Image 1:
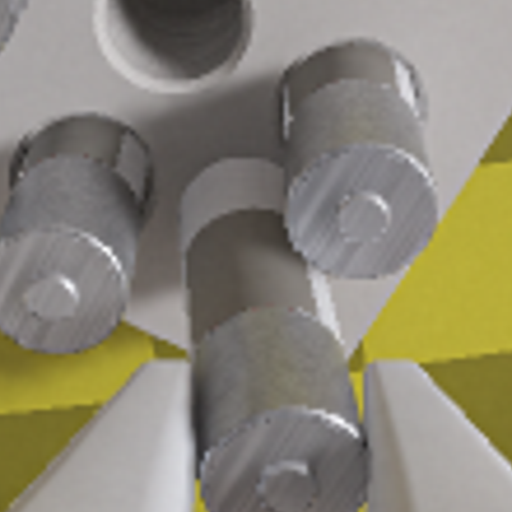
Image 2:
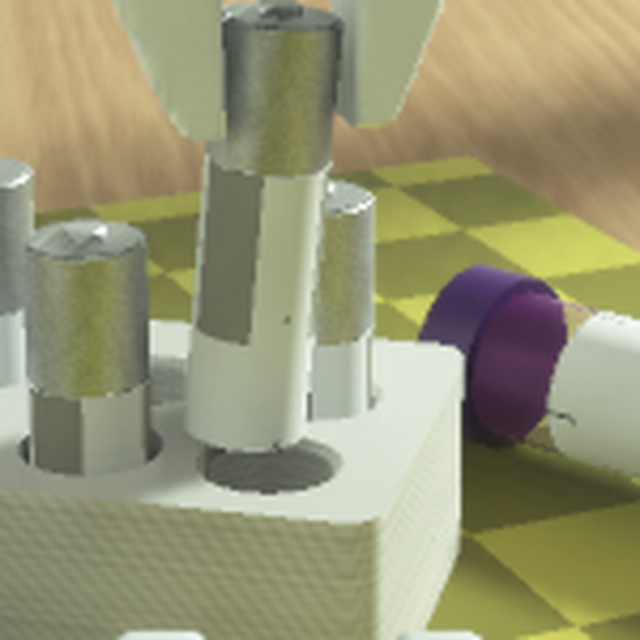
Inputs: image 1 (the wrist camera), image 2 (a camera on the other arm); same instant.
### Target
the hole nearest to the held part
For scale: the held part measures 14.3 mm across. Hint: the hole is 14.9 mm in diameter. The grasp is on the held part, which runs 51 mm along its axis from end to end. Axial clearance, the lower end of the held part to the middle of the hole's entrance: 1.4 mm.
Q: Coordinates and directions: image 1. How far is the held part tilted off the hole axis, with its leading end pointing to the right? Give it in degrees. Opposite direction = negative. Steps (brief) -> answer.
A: Leading end at [242, 214]
50 mm back along its center line: [287, 482]
If it were straight, that would be at [228, 481]
The difference has a component of 58.3 px to the right
At about 12.3 px/mm, that's 58.3 / 12.3 = 4.7 mm
Its back end leans asin(4.7 / 50) = 5° that way, so its leading end points to the left
Answer: -5
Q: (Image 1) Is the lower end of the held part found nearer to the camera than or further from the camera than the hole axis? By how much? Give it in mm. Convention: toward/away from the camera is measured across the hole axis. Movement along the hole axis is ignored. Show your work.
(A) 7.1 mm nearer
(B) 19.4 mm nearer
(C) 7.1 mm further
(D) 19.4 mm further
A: Image 1: leading end at [242, 214], hole at [254, 265]
Image 2: leading end at [243, 430], hole at [269, 463]
Let g be the gap along the axis, d the offset away from image 1's camera, and s the offset to the right in image 1
s ≈ -1.7 mm
In image 1 it looks -5.6 mm out along the axis: 0.47 g + 0.88 d + 0.01 s = -5.6
In image 2 it looks 3.9 mm out along the axis: 0.92 g - 0.39 d + 0.08 s = 3.9
Solving: g = 1.4 mm, d = -7.1 mm
Answer: A
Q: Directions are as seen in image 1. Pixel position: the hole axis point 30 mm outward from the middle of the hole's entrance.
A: [250, 410]
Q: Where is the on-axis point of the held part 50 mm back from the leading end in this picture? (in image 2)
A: [280, 14]
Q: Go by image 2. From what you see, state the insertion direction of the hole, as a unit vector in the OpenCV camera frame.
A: [0.00, 0.95, 0.32]
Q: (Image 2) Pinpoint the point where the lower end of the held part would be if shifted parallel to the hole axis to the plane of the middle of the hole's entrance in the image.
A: [243, 441]
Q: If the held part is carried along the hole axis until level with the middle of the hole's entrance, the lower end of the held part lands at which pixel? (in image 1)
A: [242, 209]
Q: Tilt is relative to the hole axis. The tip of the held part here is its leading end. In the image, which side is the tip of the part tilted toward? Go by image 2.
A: Left
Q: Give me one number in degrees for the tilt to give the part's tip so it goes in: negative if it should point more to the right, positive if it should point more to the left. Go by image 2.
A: -5°
